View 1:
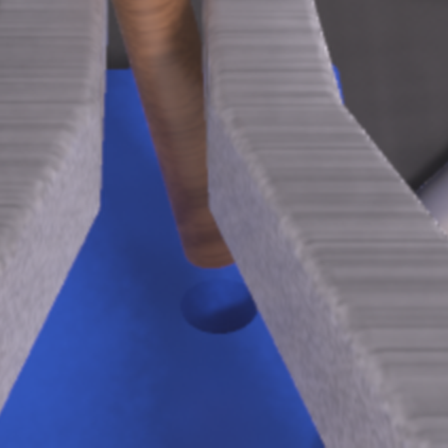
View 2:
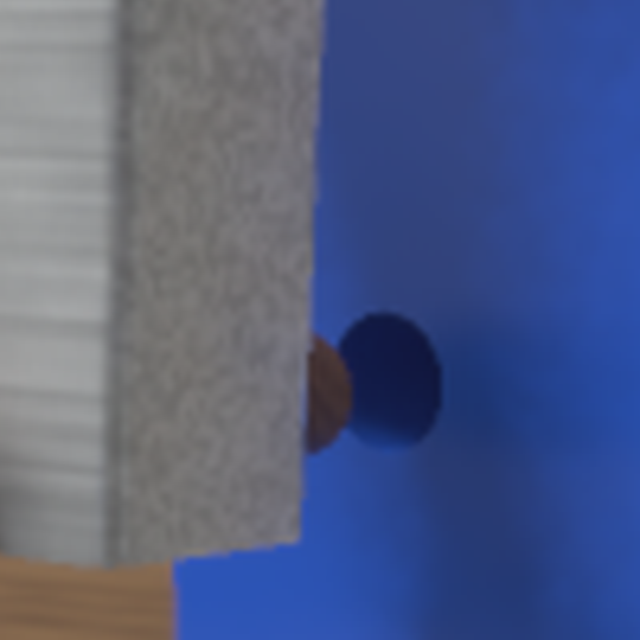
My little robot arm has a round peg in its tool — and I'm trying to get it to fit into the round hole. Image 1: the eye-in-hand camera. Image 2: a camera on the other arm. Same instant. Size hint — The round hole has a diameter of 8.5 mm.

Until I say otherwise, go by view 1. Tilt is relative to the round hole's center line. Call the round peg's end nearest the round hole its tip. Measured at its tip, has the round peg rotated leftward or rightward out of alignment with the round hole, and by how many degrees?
Rightward, 11°
